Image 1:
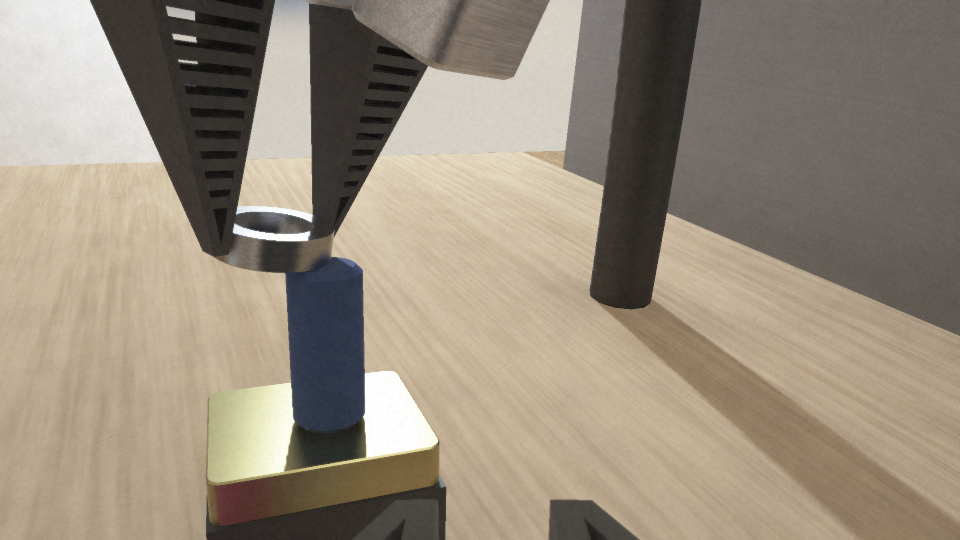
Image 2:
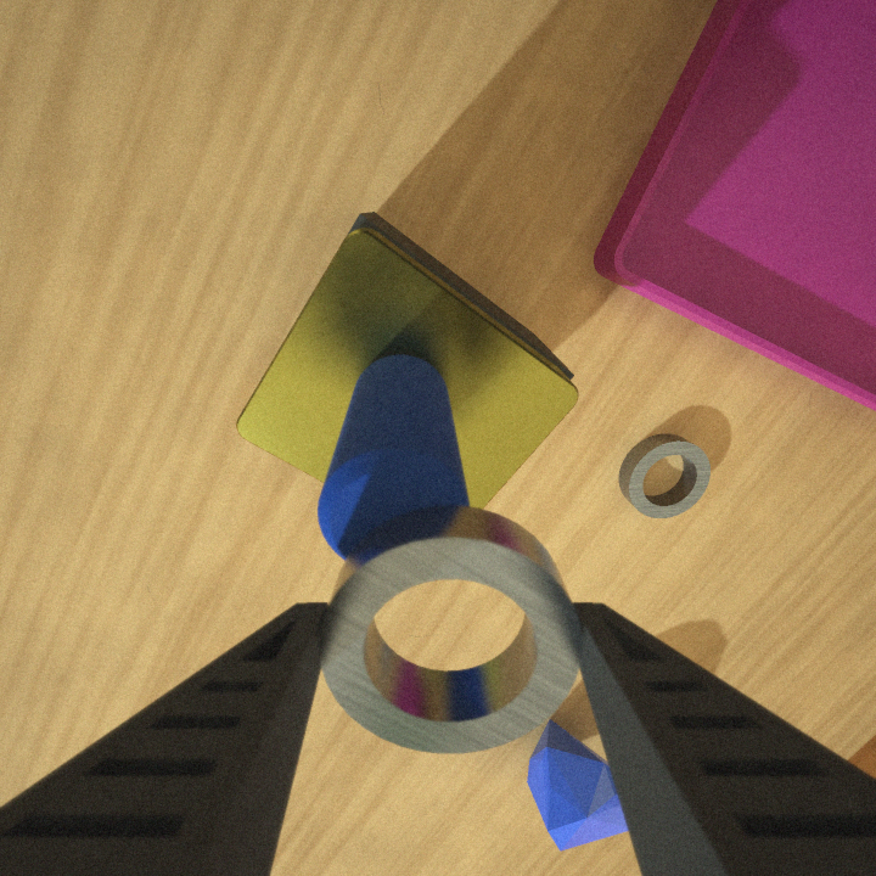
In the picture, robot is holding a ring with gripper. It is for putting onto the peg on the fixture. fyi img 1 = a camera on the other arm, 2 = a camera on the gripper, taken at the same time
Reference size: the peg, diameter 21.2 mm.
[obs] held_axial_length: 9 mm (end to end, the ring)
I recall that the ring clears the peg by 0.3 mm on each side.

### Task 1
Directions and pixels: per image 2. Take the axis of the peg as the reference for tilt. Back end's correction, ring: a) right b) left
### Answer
a

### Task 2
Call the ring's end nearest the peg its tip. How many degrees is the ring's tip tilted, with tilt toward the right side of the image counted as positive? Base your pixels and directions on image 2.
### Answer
3°

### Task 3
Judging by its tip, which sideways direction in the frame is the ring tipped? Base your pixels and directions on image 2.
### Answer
Right

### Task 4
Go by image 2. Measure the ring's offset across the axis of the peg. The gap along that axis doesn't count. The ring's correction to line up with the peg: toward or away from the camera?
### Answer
Toward

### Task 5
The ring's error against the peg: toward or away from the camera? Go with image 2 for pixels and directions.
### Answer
Away

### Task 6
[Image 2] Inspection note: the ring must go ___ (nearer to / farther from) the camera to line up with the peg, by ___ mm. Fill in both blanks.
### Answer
Nearer to, 13 mm

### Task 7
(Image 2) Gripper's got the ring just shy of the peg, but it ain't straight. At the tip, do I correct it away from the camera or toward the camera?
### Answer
Toward

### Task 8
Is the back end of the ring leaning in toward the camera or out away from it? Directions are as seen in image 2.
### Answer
toward

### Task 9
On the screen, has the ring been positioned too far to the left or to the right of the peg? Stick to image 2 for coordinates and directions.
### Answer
It has been positioned too far to the right.

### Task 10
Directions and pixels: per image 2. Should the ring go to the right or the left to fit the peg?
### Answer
It should go to the left.
